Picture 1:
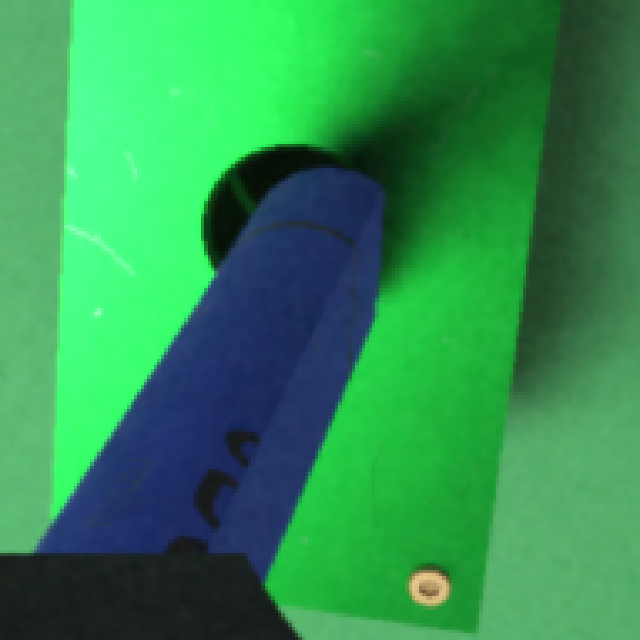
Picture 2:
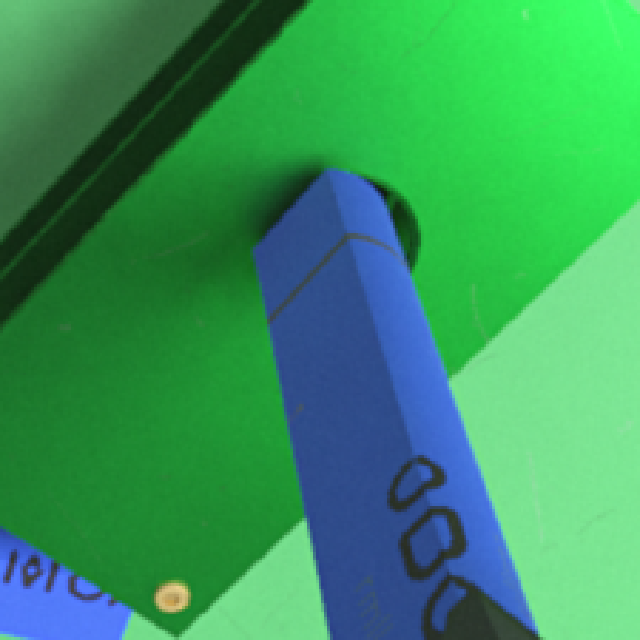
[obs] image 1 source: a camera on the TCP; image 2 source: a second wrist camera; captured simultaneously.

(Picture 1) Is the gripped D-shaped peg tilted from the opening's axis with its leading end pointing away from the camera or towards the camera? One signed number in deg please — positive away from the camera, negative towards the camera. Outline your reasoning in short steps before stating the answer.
If it were straight, the gripped D-shaped peg would be seen about 22° from end-on
It's seen about 23° from end-on
Its rear end leans 23 - 22 = 1° away from the camera, so its leading end points towards the camera
Answer: -1
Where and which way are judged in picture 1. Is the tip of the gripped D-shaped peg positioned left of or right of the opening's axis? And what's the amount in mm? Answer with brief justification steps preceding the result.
Leading end at [332, 247], opening at [294, 232]
Gap along the axis ≈ 2.5 mm
Pushed straight in, it lands at [334, 238]
Its miss has a component of 40.7 px right
Scale that way ≈ 10.19 px/mm
Offset = 40.7 / 10.19 = 4.0 mm
Answer: Right, 4.0 mm
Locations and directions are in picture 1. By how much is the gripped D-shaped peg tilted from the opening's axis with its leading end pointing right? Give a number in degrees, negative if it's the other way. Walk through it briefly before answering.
Leading end at [332, 247]
50 mm back along its center line: [210, 483]
If it were straight, that would be at [285, 502]
The difference has a component of 77.2 px left
At about 13.72 px/mm, that's 77.2 / 13.72 = 5.6 mm
Its rear end leans asin(5.6 / 50) = 6° that way, so its leading end points right
Answer: 6
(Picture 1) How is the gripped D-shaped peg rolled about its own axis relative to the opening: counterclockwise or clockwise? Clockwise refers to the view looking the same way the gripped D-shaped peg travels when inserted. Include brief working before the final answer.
Across its leading end, its midline runs from [268, 240] to [398, 254]
Matched to the opening, that would run from [268, 237] to [398, 257]
So it's rolled about 3° counterclockwise
Answer: Counterclockwise
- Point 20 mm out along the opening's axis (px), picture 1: [274, 314]
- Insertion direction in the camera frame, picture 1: [0.19, -0.32, 0.93]
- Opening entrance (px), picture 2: [343, 243]
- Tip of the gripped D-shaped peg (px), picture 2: [320, 230]
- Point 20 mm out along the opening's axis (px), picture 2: [356, 319]
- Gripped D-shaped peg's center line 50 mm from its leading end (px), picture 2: [393, 497]
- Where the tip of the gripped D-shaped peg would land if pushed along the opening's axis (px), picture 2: [319, 222]
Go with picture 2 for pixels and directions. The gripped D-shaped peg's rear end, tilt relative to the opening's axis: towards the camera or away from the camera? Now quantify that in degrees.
Away, 5 deg
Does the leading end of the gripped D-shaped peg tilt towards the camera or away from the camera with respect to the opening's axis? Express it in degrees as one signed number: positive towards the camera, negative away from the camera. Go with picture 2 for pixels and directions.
5
